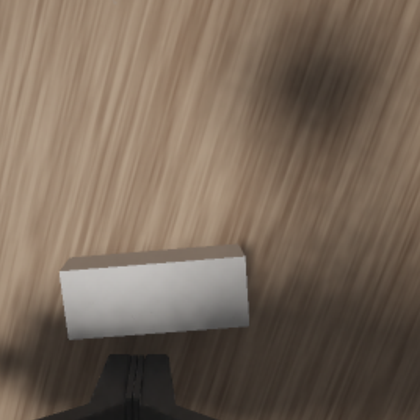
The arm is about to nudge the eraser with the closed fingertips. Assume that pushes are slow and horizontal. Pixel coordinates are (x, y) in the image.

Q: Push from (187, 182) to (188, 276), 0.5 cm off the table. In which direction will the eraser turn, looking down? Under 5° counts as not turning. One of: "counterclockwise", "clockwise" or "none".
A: clockwise

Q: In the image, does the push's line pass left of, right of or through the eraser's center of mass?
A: Right of it

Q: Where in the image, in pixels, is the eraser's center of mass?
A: (155, 290)

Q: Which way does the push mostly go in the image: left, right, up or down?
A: down
